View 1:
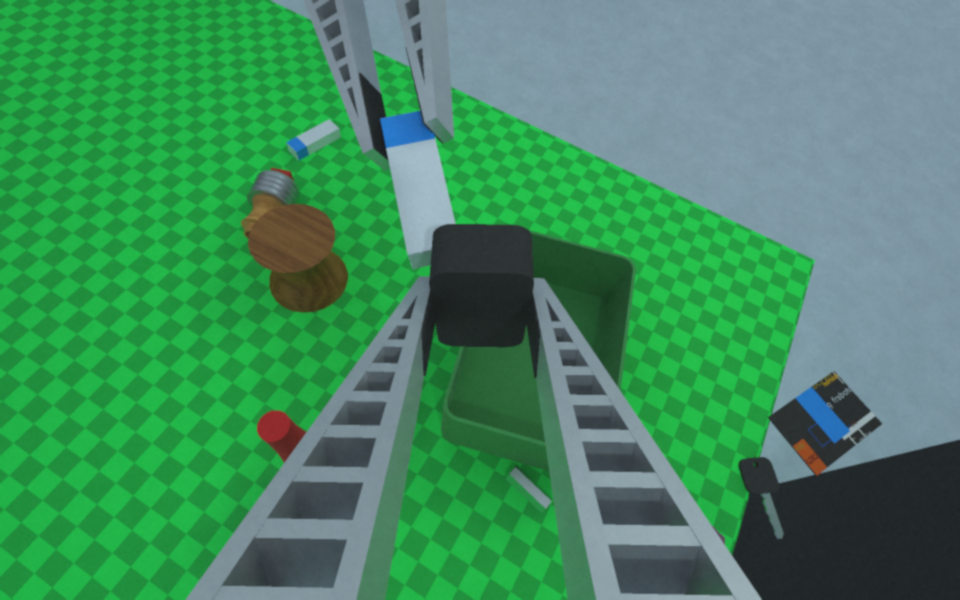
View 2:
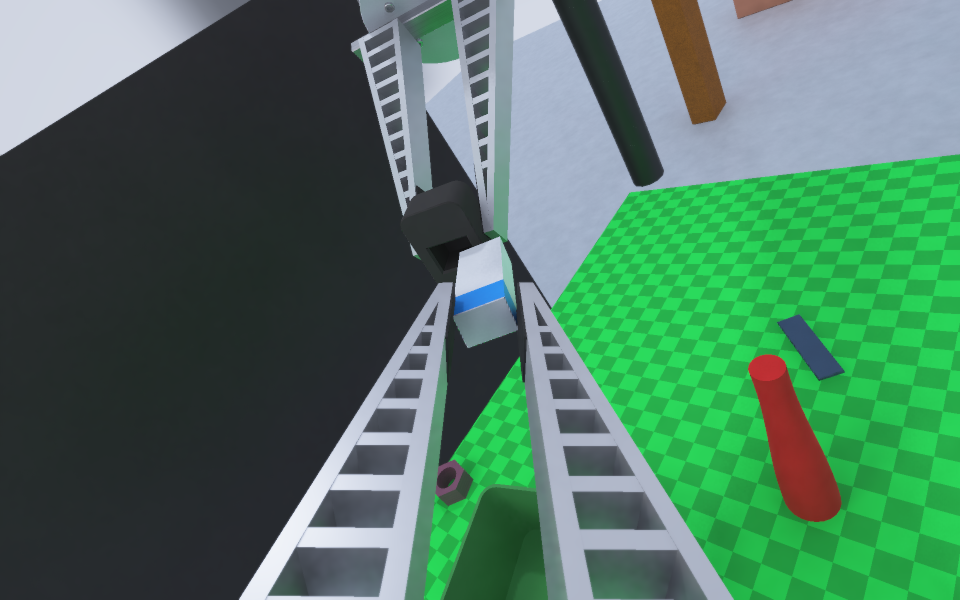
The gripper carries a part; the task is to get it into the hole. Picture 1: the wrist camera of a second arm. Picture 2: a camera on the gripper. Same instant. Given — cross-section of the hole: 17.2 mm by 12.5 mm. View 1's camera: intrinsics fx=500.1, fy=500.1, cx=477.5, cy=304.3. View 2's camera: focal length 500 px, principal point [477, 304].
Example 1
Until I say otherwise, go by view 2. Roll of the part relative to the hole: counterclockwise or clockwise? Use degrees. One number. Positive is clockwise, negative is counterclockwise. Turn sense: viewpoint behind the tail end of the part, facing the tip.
2
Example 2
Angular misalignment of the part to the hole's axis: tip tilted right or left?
Left
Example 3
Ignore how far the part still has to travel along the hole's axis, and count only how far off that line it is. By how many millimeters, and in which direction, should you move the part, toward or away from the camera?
7.5 mm away from the camera
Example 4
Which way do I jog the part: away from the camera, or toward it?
away
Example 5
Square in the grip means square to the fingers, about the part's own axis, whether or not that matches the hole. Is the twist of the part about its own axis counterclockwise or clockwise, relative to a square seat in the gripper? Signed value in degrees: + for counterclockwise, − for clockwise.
23
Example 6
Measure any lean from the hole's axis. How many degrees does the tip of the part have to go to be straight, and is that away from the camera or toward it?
17°, toward the camera
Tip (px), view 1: [435, 257]
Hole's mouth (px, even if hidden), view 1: [479, 269]
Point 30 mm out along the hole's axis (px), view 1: [481, 195]
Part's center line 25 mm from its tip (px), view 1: [421, 189]
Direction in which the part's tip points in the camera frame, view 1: [0.22, 0.93, -0.30]
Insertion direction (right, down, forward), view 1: [-0.02, 0.87, -0.49]
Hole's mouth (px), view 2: [454, 255]
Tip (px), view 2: [485, 257]
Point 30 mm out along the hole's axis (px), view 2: [438, 306]
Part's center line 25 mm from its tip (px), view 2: [485, 285]
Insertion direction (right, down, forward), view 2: [0.15, -0.68, 0.72]
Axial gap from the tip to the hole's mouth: 5.5 mm
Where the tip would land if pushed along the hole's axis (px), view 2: [487, 249]
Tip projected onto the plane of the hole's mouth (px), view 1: [434, 271]
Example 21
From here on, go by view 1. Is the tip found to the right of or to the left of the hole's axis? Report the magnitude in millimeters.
Left, 14.0 mm
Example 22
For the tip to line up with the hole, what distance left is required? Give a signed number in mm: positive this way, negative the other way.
-14.0
